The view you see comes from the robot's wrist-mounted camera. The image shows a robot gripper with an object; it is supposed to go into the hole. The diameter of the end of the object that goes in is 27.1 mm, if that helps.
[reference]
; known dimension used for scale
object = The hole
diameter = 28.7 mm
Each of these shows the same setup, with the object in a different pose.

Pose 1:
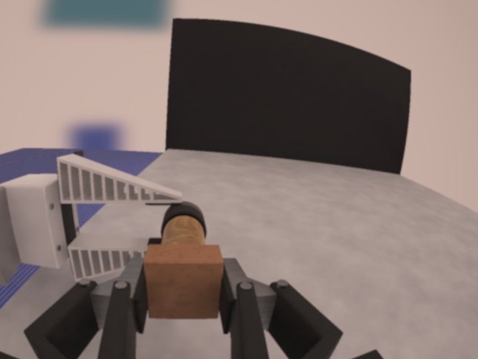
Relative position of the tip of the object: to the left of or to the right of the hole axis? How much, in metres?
0.0000 m
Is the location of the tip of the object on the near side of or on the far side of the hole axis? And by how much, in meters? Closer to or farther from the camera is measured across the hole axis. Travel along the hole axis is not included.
near side, 0.0001 m
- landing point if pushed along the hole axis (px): [183, 232]
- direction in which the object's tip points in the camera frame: [-0.02, -0.22, 0.98]
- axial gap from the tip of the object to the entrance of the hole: 0.0027 m

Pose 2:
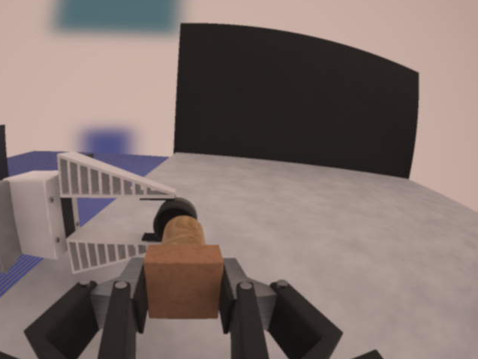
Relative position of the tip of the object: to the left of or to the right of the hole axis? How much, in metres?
right, 0.0069 m
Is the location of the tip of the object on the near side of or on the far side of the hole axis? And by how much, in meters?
far side, 0.0009 m
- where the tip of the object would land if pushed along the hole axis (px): [184, 230]
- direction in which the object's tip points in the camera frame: [-0.02, -0.22, 0.98]
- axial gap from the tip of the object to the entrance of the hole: 0.0080 m

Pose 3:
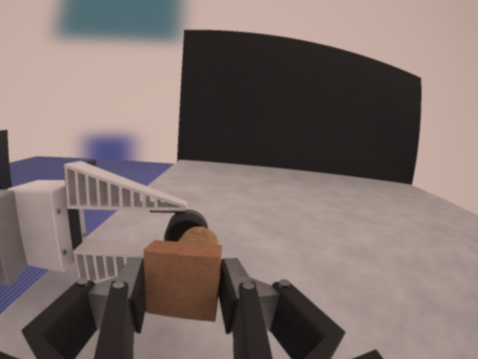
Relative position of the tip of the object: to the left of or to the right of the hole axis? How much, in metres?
right, 0.0092 m
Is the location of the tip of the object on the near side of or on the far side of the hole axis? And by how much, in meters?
far side, 0.0024 m
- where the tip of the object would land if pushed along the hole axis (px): [199, 244]
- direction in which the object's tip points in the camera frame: [0.18, -0.05, 0.98]
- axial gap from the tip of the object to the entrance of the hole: 0.0028 m

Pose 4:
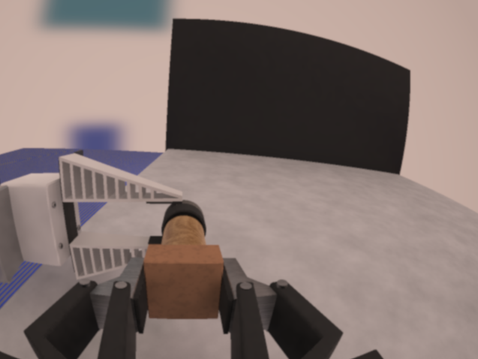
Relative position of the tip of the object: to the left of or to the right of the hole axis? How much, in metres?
0.0000 m
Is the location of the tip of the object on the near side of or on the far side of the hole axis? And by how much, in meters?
0.0000 m
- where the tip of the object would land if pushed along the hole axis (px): [183, 230]
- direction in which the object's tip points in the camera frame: [-0.02, -0.22, 0.98]
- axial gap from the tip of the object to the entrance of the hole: 0.0061 m

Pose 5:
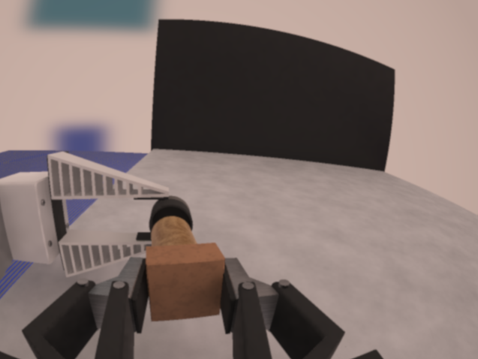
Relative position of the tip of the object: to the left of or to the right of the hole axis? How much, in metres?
0.0000 m
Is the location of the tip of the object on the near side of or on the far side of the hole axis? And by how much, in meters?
far side, 0.0026 m
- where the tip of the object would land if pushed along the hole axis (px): [171, 228]
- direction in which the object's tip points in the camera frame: [-0.17, -0.21, 0.96]
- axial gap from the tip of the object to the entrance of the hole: 0.0109 m

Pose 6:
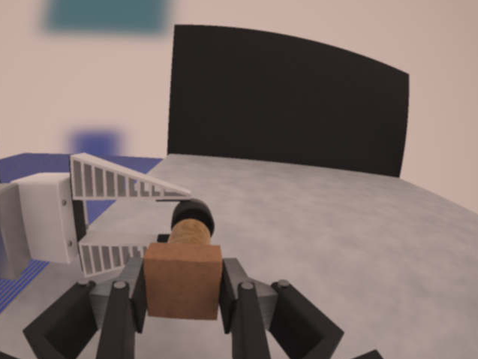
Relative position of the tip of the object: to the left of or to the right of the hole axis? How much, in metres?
left, 0.0022 m
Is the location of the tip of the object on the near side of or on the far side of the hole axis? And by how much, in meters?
far side, 0.0030 m
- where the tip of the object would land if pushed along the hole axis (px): [190, 231]
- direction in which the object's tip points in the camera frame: [0.06, -0.17, 0.98]
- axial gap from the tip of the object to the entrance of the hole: 0.0111 m

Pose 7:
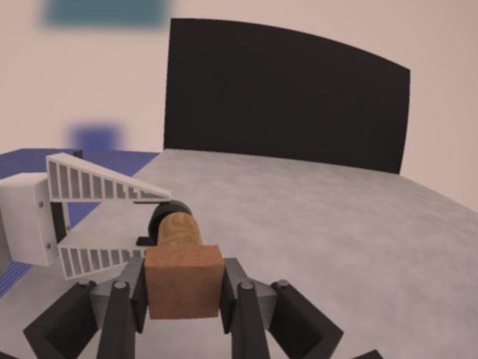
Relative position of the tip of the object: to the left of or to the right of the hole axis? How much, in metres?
right, 0.0054 m
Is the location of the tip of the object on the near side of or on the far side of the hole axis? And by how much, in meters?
near side, 0.0019 m
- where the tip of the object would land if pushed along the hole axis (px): [179, 230]
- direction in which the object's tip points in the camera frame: [-0.07, -0.28, 0.96]
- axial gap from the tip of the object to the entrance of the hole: 0.0013 m

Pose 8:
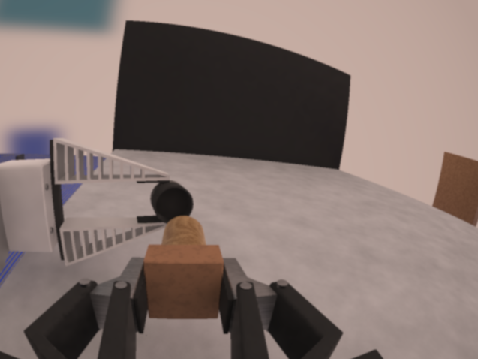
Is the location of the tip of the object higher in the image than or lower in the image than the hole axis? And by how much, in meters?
lower, 0.0117 m
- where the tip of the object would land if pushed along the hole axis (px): [174, 219]
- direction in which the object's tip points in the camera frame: [-0.02, -0.22, 0.98]
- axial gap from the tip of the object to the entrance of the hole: 0.0300 m
